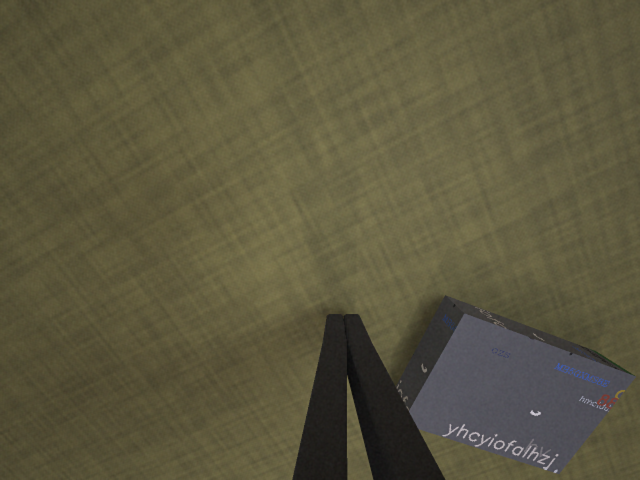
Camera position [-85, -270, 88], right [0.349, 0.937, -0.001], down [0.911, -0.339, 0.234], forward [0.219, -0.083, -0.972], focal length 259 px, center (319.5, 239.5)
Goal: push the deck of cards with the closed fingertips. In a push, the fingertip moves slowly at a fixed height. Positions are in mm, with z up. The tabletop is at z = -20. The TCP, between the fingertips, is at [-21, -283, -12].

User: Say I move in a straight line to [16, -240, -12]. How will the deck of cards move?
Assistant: It slides along with almost no turn.

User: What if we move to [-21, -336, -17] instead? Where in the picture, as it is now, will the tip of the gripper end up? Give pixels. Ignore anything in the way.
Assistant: [237, 358]

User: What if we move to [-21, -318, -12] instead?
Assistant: [271, 354]
